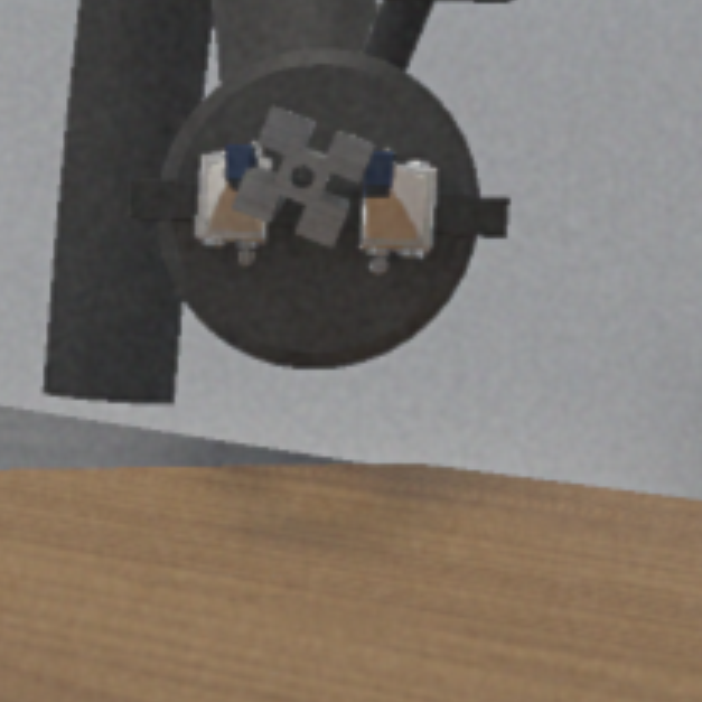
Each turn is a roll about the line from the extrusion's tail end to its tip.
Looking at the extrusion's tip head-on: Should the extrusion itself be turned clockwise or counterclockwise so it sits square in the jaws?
Counterclockwise
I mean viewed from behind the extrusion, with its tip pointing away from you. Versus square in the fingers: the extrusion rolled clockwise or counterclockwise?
Counterclockwise
